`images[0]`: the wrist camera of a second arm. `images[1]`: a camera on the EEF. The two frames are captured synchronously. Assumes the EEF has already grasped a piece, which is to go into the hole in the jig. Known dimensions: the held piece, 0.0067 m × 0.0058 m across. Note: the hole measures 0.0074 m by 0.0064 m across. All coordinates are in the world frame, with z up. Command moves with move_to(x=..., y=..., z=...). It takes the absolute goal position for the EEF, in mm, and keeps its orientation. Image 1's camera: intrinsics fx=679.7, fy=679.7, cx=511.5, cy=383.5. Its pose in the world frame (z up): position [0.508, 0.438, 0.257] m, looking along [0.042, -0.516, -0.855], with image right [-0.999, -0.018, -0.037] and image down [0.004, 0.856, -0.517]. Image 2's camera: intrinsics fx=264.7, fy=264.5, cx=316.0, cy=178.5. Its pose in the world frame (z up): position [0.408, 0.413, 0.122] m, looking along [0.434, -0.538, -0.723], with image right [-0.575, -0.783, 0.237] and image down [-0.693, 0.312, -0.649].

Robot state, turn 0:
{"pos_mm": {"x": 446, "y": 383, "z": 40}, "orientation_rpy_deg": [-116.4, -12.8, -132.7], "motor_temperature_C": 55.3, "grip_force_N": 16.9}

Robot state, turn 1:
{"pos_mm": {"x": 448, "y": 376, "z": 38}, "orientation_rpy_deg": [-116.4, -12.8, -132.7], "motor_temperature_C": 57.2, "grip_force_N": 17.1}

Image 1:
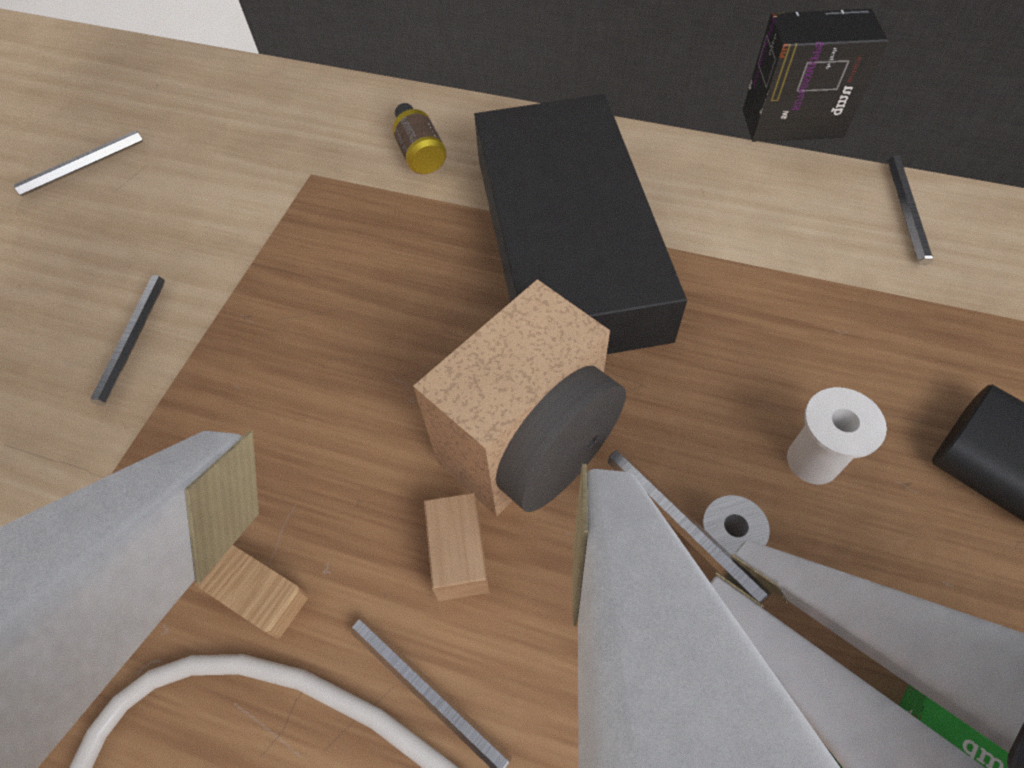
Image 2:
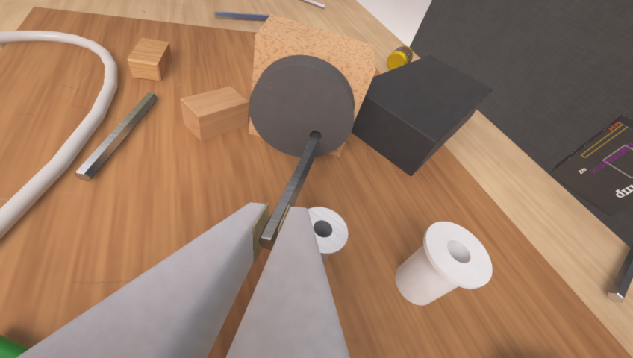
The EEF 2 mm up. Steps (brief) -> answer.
Now at {"x": 448, "y": 376, "z": 38}
Move by {"x": 0, "y": 0, "z": 2}
x: 448 + 0 = 448
y: 376 + 0 = 376
z: 38 + 2 = 40
Answer: move_to(x=448, y=376, z=40)

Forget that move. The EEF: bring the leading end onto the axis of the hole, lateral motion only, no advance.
move_to(x=448, y=376, z=35)
